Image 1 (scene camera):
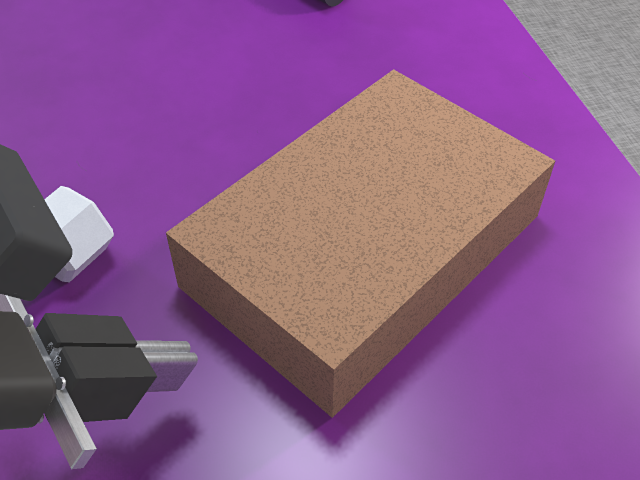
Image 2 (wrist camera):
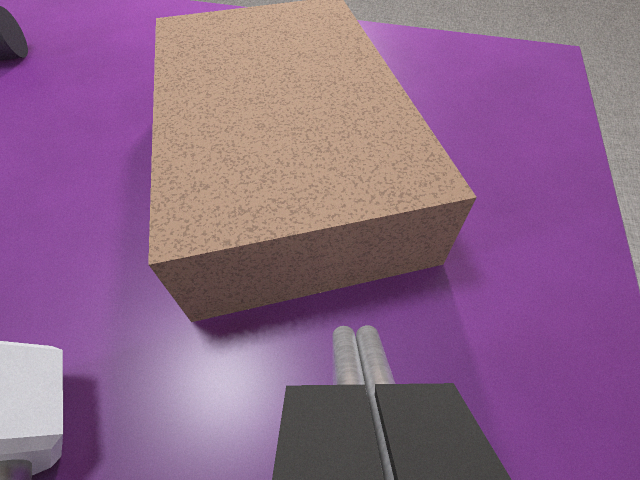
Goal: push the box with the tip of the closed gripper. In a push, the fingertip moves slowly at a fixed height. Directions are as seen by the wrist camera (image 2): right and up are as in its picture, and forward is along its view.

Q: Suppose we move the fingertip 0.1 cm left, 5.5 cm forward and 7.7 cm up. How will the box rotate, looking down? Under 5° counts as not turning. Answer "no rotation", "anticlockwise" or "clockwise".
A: anticlockwise

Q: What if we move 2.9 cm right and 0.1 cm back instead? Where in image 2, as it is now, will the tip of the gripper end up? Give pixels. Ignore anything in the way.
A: (449, 358)

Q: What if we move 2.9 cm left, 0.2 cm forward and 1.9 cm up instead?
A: (262, 296)
